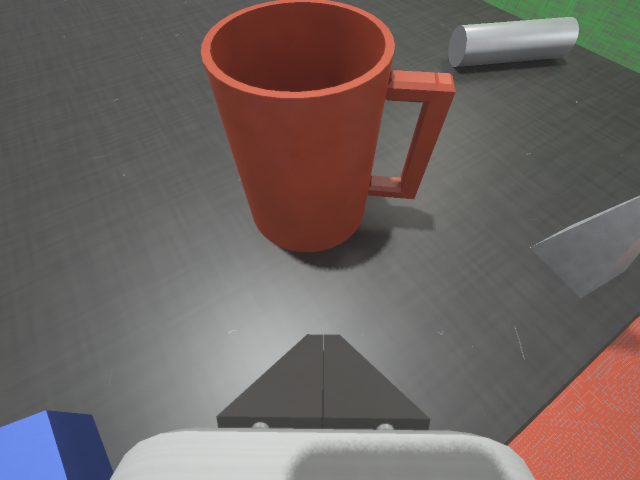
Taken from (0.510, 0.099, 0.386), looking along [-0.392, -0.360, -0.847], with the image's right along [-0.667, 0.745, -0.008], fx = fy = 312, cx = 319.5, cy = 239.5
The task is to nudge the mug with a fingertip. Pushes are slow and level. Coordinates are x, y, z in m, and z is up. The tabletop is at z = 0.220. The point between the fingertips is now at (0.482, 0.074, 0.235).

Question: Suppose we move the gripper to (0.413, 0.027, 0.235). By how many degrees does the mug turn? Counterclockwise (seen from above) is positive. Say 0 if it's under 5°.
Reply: 10

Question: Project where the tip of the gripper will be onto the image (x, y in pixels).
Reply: (340, 205)
